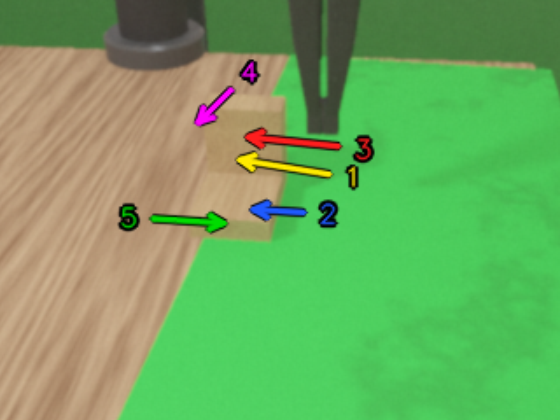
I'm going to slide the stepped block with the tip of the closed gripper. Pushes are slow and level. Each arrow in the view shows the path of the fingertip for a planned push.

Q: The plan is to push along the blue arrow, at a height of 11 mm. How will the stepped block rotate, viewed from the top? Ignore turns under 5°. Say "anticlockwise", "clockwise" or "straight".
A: clockwise
